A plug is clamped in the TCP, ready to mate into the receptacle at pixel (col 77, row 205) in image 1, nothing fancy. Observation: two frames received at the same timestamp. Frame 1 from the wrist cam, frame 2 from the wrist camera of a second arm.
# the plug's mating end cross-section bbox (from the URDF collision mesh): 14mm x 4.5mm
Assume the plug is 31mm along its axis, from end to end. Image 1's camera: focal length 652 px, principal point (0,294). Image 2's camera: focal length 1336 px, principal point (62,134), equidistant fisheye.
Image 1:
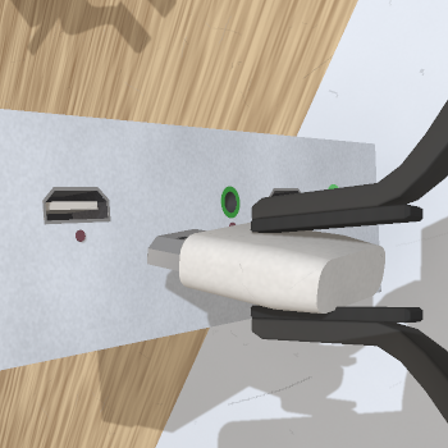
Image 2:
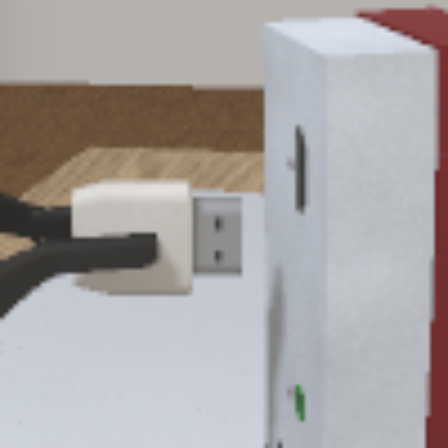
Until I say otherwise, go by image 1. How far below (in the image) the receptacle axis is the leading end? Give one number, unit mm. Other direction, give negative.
8.6
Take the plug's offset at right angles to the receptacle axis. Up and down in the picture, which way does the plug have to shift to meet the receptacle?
Up
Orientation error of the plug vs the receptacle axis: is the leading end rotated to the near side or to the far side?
far side
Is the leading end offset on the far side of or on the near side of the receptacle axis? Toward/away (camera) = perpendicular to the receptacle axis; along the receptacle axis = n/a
far side
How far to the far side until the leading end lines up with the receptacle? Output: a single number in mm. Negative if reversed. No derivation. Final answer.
-13.4
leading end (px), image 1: (174,244)
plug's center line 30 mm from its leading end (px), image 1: (348,278)
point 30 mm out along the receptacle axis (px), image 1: (233,180)
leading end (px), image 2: (242,237)
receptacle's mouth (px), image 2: (301,171)
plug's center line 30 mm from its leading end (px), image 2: (77,237)
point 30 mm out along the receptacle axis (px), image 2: (132,184)
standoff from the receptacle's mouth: 8.9 mm
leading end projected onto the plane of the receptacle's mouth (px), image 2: (289,233)
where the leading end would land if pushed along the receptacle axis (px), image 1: (134,247)
